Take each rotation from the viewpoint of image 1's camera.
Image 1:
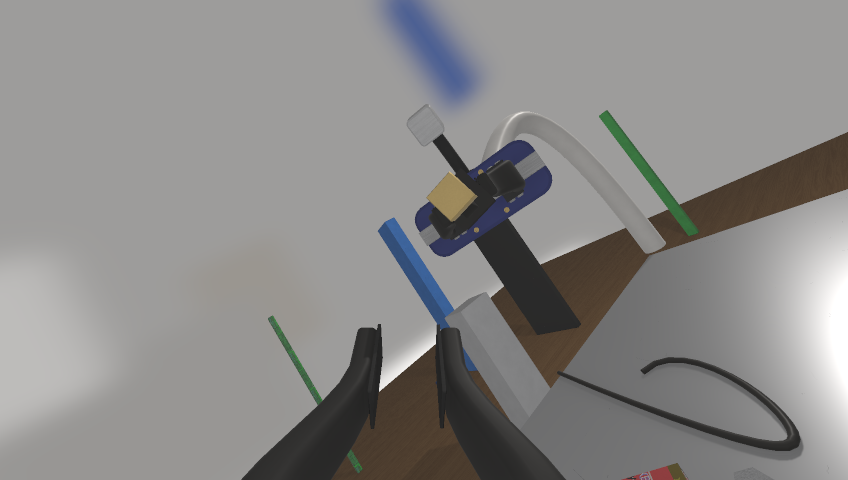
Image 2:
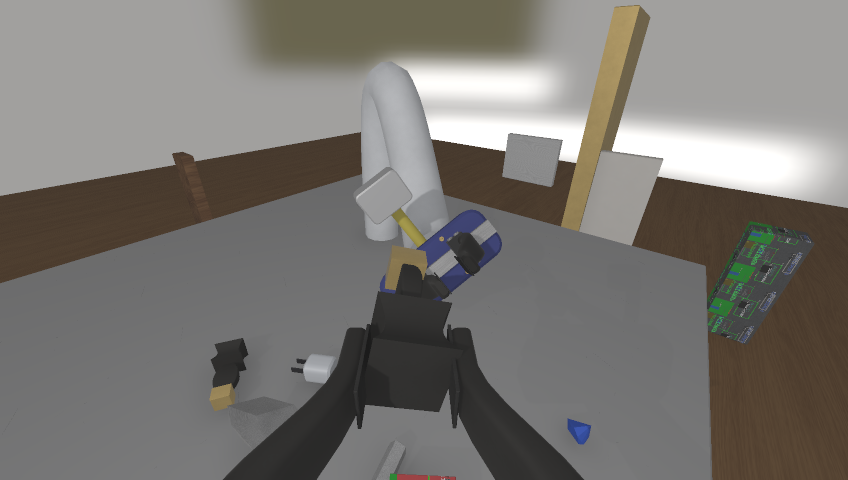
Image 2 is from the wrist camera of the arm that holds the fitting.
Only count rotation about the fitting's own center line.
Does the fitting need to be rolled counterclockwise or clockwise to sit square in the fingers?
Clockwise
